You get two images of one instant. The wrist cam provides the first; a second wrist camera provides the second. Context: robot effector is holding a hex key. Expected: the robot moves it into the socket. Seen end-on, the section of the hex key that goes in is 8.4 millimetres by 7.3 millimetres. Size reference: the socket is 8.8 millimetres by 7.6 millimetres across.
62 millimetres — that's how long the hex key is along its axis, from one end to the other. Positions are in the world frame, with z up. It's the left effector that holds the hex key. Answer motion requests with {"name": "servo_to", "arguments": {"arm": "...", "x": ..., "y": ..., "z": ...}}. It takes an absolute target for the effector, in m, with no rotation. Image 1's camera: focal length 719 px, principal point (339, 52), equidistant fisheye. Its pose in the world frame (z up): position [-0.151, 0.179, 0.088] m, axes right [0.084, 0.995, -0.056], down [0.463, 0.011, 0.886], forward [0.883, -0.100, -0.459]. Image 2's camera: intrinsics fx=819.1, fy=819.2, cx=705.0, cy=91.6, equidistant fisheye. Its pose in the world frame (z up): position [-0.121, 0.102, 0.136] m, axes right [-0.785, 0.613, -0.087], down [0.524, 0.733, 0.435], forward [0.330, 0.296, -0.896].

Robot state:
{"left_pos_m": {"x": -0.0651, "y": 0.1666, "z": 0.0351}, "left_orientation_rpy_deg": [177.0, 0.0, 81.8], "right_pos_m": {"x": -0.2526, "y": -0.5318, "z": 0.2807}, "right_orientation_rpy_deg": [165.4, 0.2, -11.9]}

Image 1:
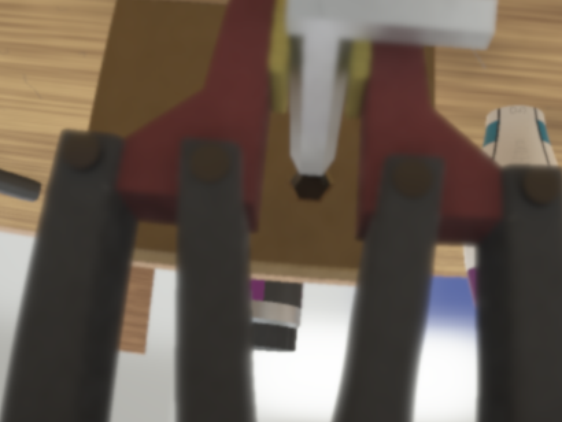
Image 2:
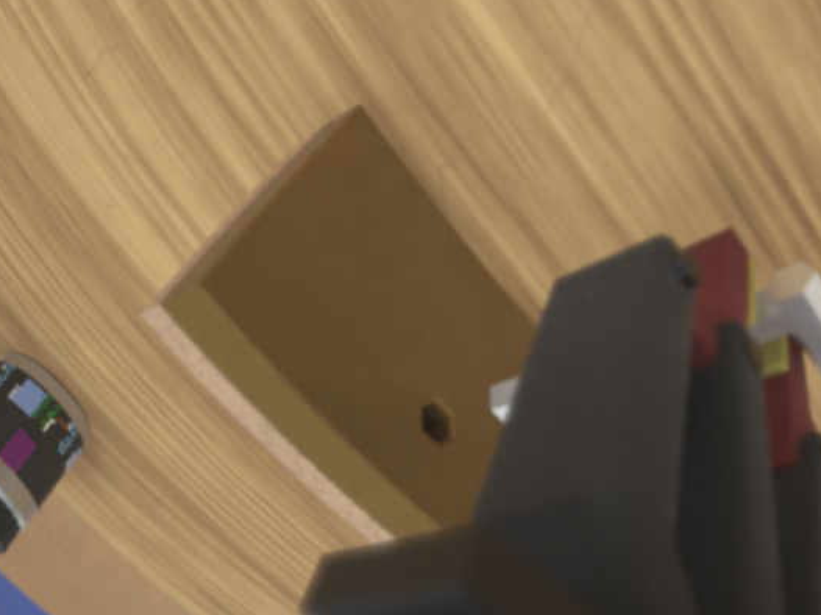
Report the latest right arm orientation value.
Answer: [165.4, 0.2, -11.9]
